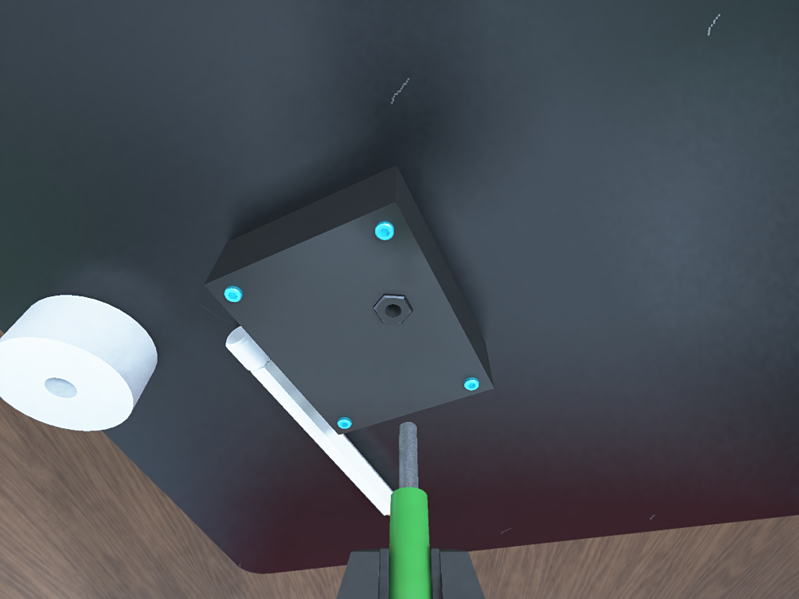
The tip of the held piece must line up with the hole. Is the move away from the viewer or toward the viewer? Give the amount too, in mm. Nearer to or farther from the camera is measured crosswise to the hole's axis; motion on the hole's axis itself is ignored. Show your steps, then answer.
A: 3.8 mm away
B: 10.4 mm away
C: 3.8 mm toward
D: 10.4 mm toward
Tip at (407, 425), hole at (393, 310)
Gap along the axis ≈ 29.4 mm
Pushed straight in, it lands at (407, 339)
Its miss has a component of 28.7 px away from the viewer
Scale that way ≈ 2.75 px/mm
Offset = 28.7 / 2.75 = 10.4 mm
Answer: D
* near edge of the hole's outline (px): (393, 304)
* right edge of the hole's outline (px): (401, 310)
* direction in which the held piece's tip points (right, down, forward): [0.00, -0.61, 0.79]
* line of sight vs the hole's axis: 39°
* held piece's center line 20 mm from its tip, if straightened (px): (408, 506)
